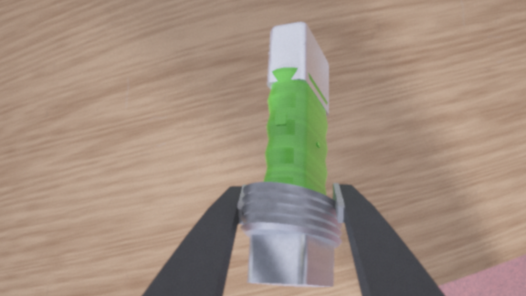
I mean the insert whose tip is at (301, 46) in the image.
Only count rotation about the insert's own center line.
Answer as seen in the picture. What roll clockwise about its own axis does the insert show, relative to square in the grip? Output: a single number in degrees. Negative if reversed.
-19
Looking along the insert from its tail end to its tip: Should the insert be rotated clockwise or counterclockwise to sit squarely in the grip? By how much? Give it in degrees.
19° clockwise
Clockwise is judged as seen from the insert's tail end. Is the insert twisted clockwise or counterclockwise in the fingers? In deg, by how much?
19° counterclockwise
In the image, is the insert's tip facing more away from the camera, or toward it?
away
